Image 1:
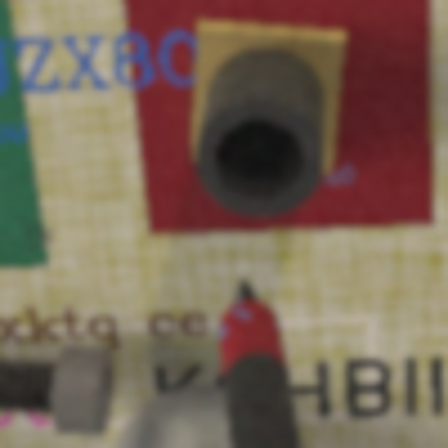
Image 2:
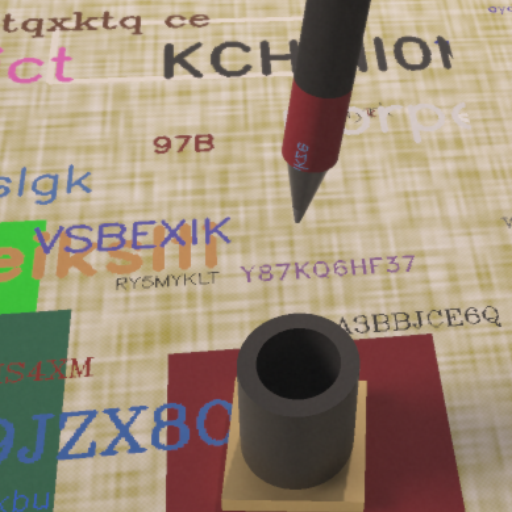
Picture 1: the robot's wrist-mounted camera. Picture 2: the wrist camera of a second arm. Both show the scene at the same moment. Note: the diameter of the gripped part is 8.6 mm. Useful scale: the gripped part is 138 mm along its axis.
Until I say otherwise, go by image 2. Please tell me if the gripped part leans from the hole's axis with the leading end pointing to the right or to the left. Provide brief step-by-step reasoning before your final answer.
Leading end at (297, 221)
30 mm back along its center line: (324, 75)
If it were straight, that would be at (299, 80)
The difference has a component of 25.4 px to the right
At about 7.12 px/mm, that's 25.4 / 7.12 = 3.6 mm
Its tail end leans asin(3.6 / 30) = 7° that way, so its leading end points to the left
Answer: left
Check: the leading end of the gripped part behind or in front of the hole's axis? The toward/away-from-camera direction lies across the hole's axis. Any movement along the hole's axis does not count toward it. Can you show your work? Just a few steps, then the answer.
Image 2: leading end at (297, 221), hole at (298, 362)
Image 1: leading end at (242, 279), hole at (259, 160)
Let g be the gap along the axis, d the offset away from image 2's camera, and s the offset to the right in image 2
s ≈ -0.6 mm
In image 2 it looks 21.9 mm out along the axis: 0.56 g + 0.83 d = 21.9
In image 1 it looks 17.7 mm out along the axis: 0.43 g - 0.9 d - 0.08 s = 17.7
Solving: g = 39.9 mm, d = -0.5 mm
Answer: in front
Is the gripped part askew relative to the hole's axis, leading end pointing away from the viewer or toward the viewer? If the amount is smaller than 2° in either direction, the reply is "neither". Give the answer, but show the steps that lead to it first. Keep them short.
Leading end at (297, 221)
30 mm back along its center line: (324, 75)
If it were straight, that would be at (299, 80)
The difference has a component of 7.7 px away from the viewer
At about 4.69 px/mm, that's 7.7 / 4.69 = 1.6 mm
Its tail end leans asin(1.6 / 30) = 3° that way, so its leading end points toward the viewer
Answer: toward
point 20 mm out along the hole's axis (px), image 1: (253, 213)
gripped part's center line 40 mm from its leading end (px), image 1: (263, 425)
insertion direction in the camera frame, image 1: [0.02, -0.45, 0.89]
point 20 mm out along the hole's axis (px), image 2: (299, 295)
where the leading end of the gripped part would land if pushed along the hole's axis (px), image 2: (295, 366)
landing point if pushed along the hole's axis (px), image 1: (256, 163)
